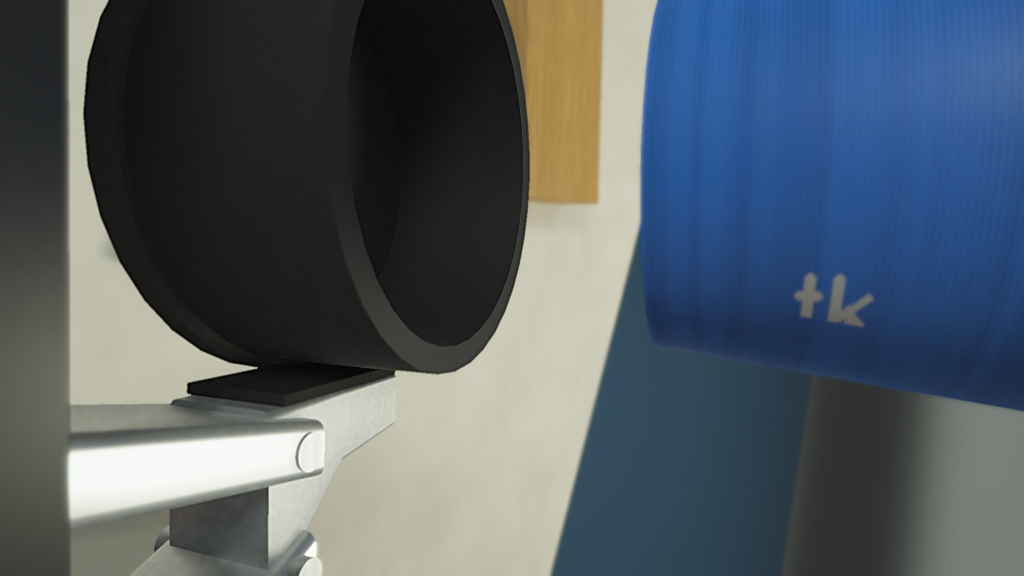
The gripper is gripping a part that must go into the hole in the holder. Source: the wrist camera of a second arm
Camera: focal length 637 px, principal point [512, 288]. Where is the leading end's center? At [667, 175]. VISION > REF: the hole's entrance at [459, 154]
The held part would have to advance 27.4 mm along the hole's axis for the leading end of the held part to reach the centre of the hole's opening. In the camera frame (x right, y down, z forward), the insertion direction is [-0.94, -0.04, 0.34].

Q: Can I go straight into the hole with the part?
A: Yes. It's lined up and straight, so guide it straight in.
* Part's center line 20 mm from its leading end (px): [848, 171]
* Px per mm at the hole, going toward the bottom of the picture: 7.5
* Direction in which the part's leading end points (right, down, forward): [-0.94, -0.04, 0.34]
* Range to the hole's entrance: 8.8 cm
